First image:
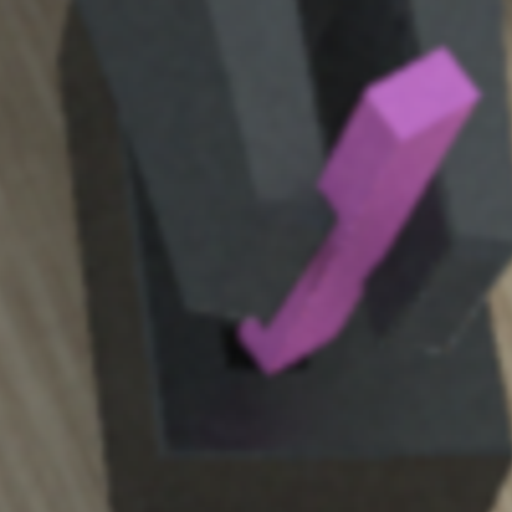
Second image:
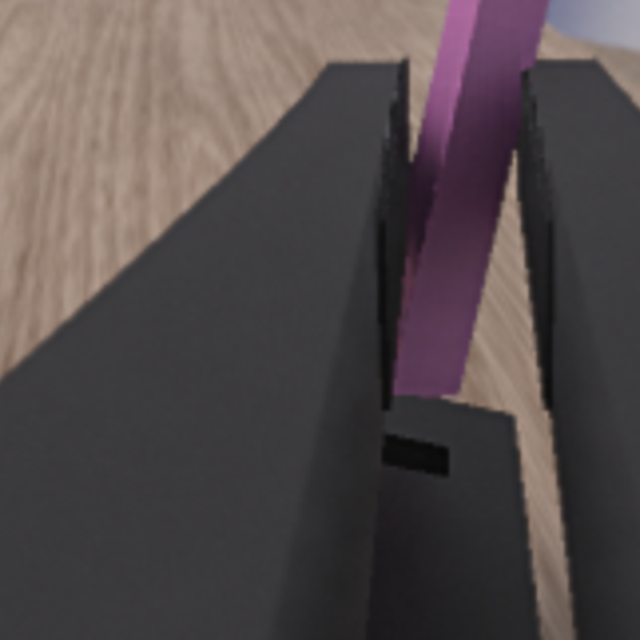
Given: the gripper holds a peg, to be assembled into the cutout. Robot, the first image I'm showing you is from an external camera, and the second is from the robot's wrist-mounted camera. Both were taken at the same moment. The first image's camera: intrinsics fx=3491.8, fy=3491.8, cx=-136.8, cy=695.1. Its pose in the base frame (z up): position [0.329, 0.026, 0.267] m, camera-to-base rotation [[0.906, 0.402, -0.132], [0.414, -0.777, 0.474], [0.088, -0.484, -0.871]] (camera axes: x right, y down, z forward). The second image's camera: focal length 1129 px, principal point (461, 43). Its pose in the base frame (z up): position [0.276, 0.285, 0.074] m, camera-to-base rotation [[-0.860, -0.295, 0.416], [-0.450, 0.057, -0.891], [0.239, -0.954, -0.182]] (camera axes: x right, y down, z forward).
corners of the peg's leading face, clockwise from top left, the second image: (361, 375), (431, 378), (460, 397), (388, 395)
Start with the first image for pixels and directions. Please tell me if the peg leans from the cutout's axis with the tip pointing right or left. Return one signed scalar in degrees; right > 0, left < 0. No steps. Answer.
-4.8
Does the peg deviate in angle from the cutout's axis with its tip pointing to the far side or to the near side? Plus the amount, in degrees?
far side, 10.7 deg
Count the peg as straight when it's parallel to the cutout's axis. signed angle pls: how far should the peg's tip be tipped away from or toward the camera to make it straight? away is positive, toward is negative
-10.7°
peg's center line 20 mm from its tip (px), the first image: (344, 233)
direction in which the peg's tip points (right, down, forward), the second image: [-0.22, 0.97, -0.02]
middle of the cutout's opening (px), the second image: (405, 452)
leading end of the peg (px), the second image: (410, 386)
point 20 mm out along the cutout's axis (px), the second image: (462, 231)
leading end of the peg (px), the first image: (287, 333)
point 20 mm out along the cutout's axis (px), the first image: (311, 206)
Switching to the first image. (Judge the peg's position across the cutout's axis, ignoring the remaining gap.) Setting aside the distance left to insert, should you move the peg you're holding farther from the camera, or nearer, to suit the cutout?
Farther
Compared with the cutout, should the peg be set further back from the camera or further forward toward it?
Further back
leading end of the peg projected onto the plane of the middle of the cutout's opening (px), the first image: (276, 366)
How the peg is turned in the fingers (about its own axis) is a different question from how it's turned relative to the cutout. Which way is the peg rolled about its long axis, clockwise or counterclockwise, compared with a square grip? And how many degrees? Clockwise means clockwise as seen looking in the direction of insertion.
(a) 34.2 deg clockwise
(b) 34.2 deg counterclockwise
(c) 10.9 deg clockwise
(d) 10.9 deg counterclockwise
b
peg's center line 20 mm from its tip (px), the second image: (464, 154)
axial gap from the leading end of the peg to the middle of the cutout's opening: 4.9 mm
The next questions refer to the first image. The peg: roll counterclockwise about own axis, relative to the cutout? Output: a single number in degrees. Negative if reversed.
30.6
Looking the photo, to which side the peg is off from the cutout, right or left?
Right
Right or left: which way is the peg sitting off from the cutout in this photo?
right
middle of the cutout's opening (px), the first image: (265, 347)
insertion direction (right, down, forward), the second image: [-0.24, 0.95, 0.18]
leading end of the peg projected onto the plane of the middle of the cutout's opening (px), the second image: (397, 438)
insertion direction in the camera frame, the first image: [-0.09, 0.48, 0.87]
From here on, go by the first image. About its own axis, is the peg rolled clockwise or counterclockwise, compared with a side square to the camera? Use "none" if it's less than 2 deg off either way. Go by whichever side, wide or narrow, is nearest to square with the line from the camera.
clockwise
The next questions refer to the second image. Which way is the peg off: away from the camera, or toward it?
away
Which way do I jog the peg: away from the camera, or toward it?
toward
